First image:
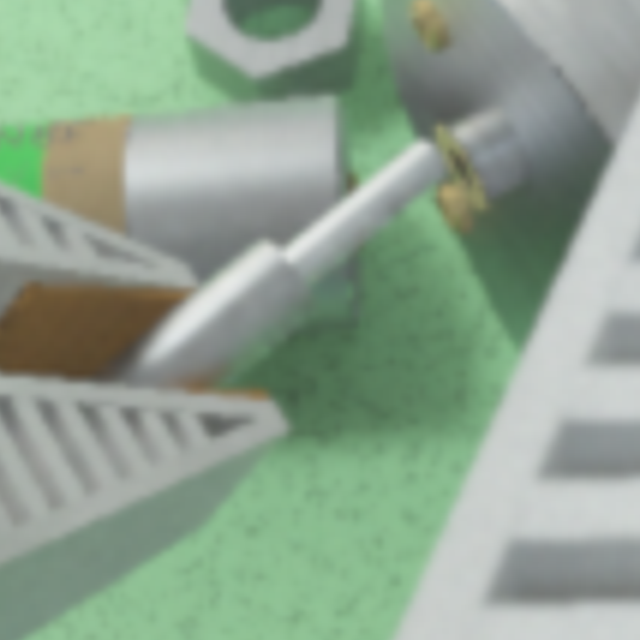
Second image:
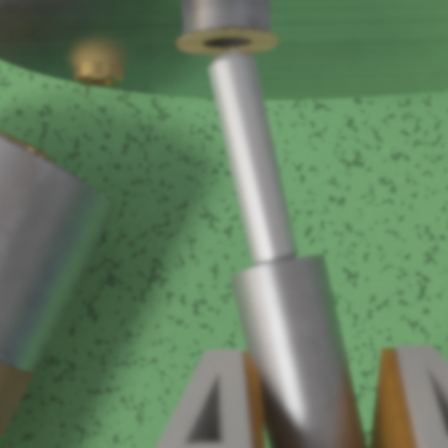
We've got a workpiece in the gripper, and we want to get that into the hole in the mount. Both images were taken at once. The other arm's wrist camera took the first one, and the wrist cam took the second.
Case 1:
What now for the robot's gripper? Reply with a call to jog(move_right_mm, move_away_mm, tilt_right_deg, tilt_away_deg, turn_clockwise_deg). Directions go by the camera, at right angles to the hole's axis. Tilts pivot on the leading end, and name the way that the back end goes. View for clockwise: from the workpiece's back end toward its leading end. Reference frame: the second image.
jog(-0.2, 4.5, -12, 0, 0)
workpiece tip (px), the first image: (436, 155)
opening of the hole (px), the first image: (461, 168)
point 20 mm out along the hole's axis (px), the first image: (274, 272)
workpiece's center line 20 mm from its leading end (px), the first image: (270, 290)
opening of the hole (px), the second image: (227, 42)
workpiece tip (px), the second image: (229, 57)
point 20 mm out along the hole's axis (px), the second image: (232, 270)
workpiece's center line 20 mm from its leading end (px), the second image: (282, 288)
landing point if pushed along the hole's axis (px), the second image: (229, 28)
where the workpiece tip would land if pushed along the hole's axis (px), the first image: (457, 143)

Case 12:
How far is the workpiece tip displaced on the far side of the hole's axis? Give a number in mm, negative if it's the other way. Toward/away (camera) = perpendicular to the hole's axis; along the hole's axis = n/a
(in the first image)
-4.0

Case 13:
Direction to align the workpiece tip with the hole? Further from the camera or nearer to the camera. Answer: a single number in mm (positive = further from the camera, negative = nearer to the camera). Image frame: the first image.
+4.0
